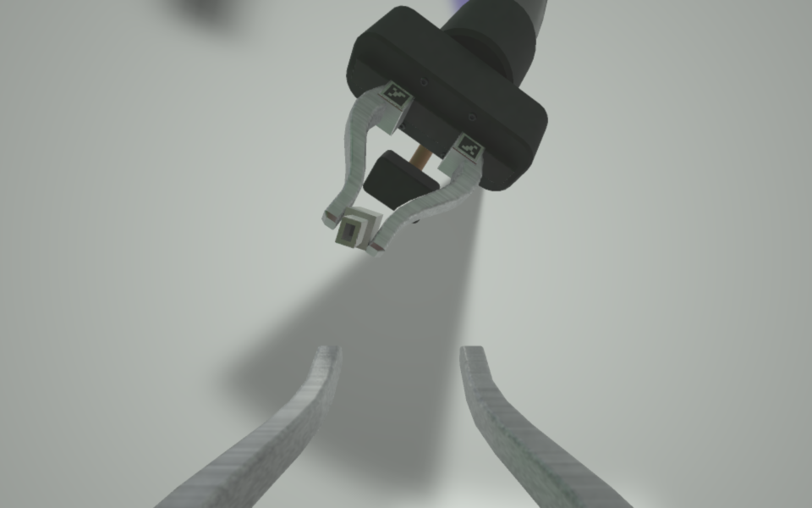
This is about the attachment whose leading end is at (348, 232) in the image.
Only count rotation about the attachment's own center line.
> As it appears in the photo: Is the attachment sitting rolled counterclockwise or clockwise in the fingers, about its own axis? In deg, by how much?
counterclockwise, 16°
